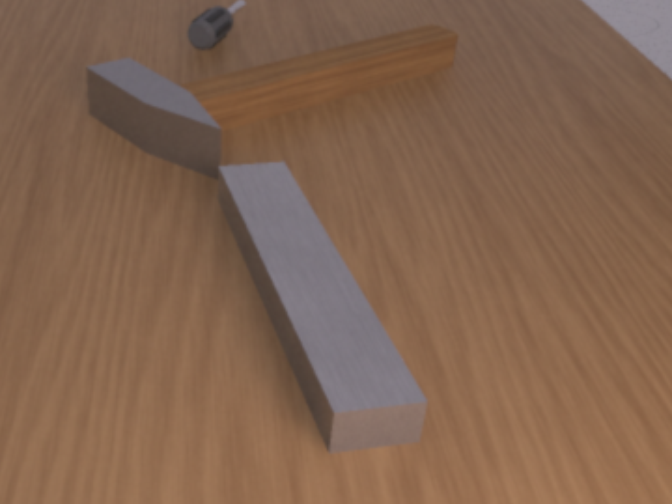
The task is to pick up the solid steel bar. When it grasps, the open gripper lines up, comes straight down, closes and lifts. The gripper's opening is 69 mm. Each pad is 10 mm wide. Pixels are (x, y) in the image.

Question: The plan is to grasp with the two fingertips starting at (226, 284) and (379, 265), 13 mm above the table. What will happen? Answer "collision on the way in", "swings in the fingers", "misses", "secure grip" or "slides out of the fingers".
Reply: secure grip
